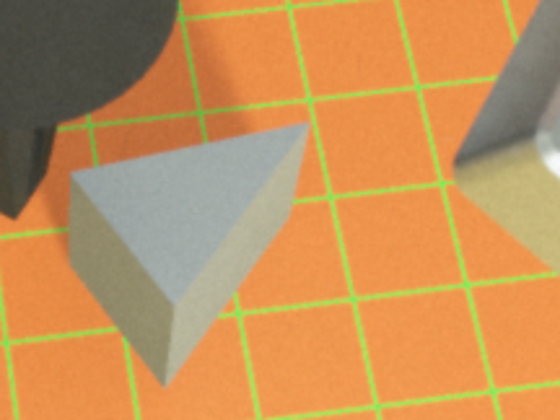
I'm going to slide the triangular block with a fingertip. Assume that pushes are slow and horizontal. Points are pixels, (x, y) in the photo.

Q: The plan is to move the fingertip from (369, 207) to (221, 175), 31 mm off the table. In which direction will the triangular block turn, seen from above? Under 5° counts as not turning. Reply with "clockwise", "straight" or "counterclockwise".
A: counterclockwise
